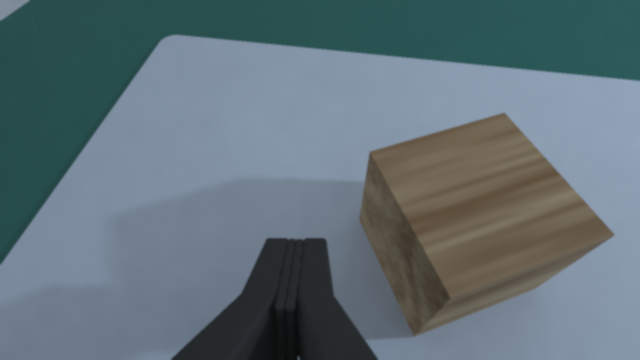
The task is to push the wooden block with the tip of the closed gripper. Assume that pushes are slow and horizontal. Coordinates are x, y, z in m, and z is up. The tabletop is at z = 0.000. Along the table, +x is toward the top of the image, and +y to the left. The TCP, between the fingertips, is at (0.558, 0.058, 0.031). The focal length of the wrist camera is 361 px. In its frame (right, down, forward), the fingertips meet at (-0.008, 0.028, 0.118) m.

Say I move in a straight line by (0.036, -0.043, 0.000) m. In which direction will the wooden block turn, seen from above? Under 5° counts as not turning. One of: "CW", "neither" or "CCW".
CW

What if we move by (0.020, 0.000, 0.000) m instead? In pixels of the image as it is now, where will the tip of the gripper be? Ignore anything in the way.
(298, 212)

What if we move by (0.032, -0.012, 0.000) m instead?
(332, 184)
